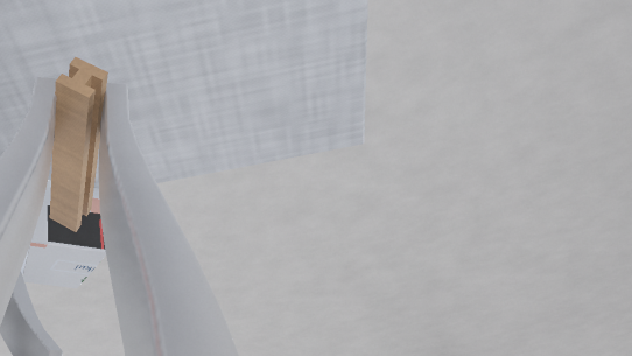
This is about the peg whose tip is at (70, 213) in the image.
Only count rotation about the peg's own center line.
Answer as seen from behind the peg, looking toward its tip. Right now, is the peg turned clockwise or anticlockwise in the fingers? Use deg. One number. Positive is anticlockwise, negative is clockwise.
-27
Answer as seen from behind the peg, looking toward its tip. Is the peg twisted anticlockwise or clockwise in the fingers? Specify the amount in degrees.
27 deg clockwise
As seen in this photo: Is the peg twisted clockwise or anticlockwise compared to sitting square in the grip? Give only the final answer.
clockwise
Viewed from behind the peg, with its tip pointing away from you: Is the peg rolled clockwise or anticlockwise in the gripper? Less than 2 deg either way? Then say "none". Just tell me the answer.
clockwise
